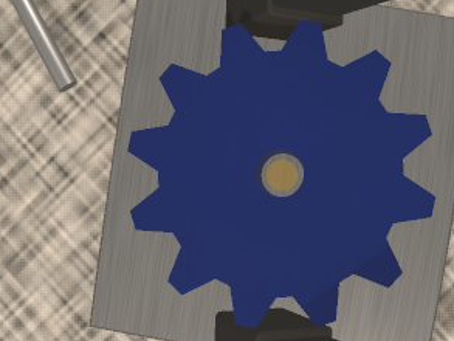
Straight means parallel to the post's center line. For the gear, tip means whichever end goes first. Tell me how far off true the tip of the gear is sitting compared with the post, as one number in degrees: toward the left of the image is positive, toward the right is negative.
-4°

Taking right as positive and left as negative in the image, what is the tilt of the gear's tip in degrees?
4°

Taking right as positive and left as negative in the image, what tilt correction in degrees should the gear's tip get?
-4°
